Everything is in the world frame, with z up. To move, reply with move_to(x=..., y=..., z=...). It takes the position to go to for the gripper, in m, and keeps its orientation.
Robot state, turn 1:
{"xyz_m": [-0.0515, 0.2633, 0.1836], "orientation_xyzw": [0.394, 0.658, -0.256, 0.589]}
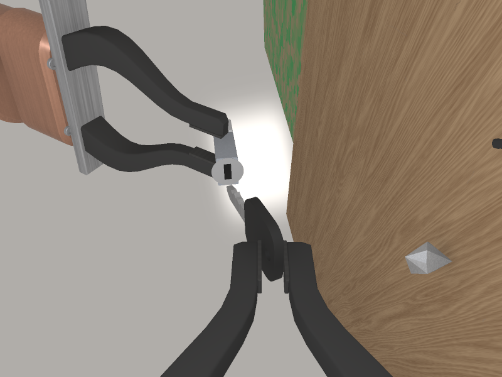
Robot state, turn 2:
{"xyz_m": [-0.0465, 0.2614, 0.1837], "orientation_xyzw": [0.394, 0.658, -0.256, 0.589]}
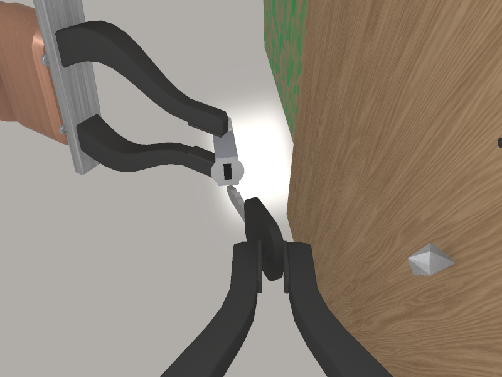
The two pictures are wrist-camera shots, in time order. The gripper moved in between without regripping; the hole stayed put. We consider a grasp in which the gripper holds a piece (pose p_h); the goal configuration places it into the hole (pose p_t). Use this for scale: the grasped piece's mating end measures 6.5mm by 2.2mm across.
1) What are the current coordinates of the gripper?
[-0.0465, 0.2614, 0.1837]
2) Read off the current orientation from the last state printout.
[0.394, 0.658, -0.256, 0.589]
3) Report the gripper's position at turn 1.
[-0.0515, 0.2633, 0.1836]
